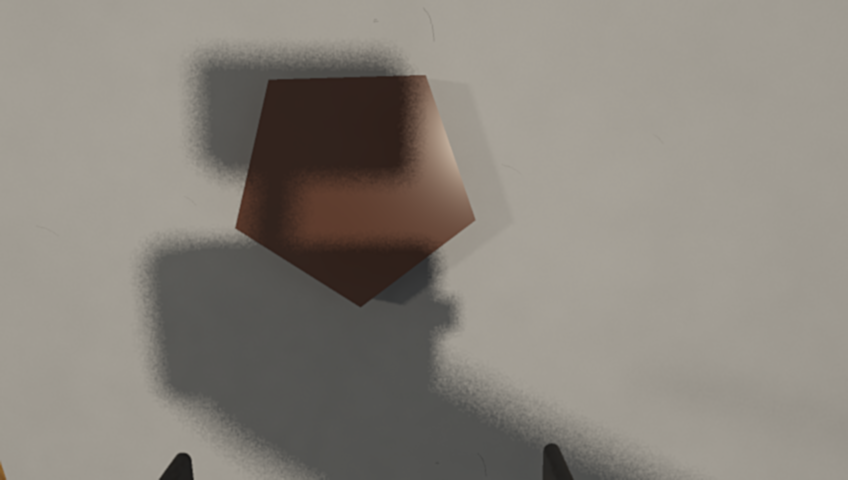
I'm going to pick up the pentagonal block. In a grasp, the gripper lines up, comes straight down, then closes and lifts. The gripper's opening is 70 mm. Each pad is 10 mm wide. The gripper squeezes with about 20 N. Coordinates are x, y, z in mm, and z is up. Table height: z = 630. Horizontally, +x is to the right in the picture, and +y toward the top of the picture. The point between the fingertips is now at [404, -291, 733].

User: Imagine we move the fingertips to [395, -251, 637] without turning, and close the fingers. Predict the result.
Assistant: A finger hits the pentagonal block on the way in.

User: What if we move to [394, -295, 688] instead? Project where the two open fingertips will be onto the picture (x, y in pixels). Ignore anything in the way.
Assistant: [221, 387] and [467, 382]

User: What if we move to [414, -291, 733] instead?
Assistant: [242, 470] and [588, 461]

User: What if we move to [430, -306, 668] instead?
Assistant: [356, 387] and [570, 382]
